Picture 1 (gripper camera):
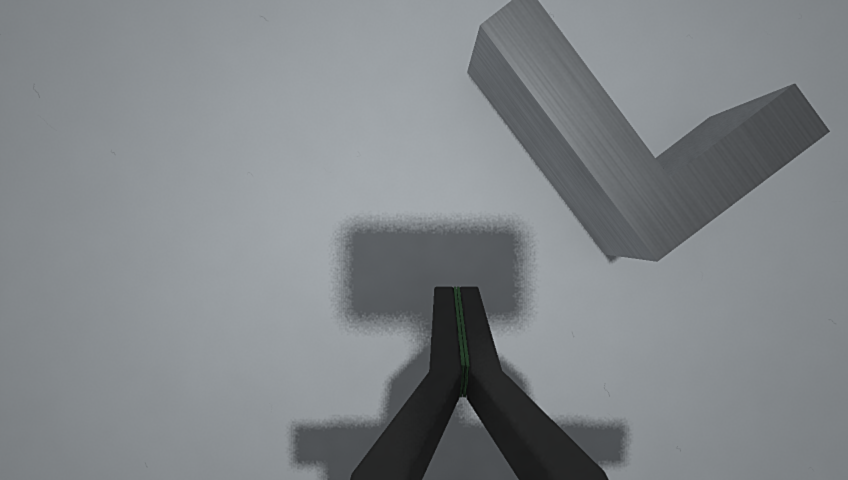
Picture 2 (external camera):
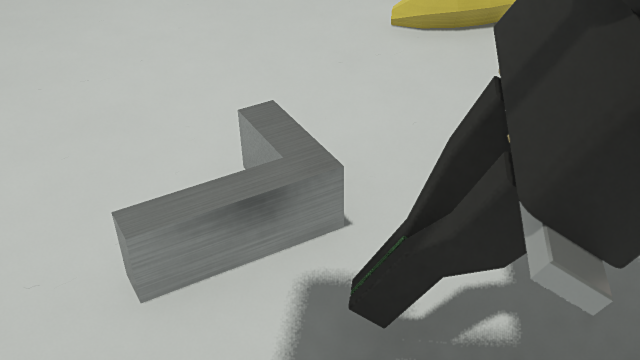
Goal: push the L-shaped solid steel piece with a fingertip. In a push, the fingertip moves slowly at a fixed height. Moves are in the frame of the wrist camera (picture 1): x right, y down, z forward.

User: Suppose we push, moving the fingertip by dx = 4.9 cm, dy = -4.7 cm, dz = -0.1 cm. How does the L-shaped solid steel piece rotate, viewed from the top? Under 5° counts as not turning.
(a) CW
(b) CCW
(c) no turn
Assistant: c
